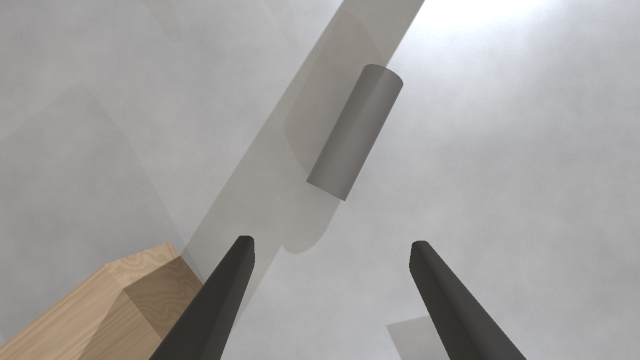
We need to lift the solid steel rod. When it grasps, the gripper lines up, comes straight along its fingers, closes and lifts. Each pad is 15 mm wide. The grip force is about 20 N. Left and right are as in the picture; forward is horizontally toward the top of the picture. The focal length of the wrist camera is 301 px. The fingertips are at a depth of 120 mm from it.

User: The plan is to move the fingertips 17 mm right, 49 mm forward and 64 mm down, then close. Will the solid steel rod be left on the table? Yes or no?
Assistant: No

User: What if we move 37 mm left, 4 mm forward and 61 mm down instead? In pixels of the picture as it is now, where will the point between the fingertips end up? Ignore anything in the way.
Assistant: (266, 224)

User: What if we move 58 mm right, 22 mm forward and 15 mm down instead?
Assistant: (460, 197)

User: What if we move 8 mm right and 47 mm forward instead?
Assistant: (350, 136)
